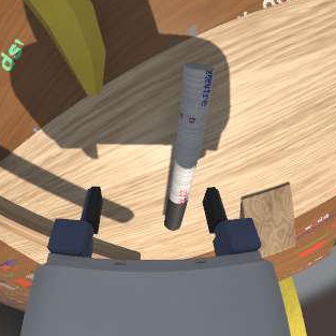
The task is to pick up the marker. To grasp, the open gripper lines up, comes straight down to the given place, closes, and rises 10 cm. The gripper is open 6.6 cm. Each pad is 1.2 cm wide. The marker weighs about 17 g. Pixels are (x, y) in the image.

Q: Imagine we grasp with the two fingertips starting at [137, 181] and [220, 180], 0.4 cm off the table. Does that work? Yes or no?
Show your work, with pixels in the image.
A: Way in: clear.
The fingers overlap it by 1.2 cm from their tips.
Width at the pads: 1.5 cm
Once gripped, the pads press on it head-on.
Weight: about 17 g
Center of mass: [184, 168], 1.7 cm horizontally from the middle of where it's gripped
The pads can hold that.
Answer: Yes
